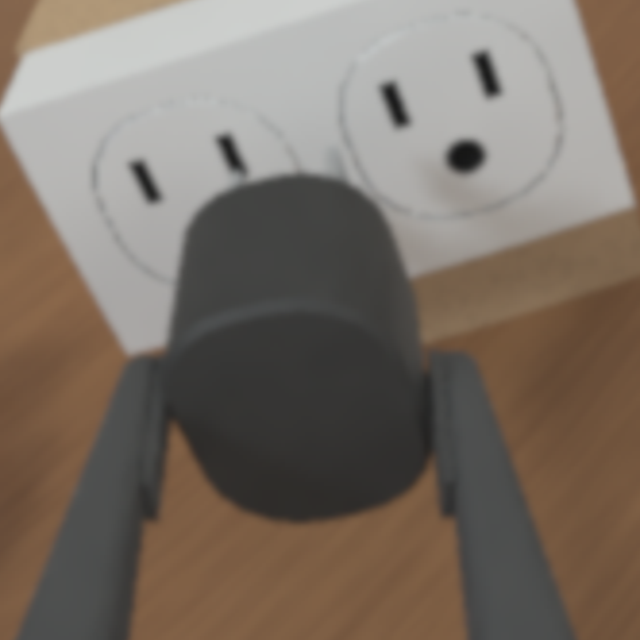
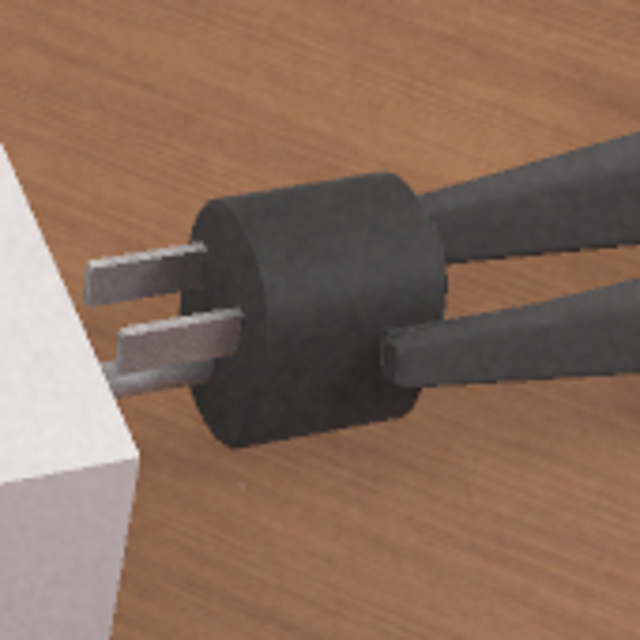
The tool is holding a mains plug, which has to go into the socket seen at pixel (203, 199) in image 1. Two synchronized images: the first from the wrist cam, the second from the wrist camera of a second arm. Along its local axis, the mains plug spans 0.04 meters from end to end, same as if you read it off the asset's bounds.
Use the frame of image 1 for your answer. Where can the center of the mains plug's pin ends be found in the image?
[303, 209]
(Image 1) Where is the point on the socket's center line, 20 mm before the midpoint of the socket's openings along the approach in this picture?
[190, 286]
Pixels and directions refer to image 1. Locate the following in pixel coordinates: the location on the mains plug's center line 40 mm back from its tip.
[299, 423]
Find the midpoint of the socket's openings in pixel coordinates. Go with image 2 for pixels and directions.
[62, 444]
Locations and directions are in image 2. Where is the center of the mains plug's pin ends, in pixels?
[97, 349]
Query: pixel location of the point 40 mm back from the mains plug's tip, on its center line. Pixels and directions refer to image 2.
[391, 297]
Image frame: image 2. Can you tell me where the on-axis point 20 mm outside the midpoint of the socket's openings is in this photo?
[218, 414]
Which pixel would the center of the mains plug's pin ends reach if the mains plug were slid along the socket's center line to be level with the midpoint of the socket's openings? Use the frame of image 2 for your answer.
[26, 361]
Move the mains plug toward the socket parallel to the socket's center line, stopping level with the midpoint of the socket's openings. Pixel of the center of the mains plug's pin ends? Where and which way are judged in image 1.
[303, 171]
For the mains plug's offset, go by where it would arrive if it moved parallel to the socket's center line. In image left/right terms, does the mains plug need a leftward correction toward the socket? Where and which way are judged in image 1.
Yes
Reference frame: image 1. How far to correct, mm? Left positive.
13.3 mm
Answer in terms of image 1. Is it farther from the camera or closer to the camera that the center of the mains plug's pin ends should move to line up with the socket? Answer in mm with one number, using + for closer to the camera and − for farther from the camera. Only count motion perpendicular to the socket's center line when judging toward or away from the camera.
-5.9
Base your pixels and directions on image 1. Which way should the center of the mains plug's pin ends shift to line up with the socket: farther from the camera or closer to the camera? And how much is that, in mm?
farther, 5.9 mm
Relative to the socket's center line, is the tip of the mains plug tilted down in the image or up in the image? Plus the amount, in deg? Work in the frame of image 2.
0°
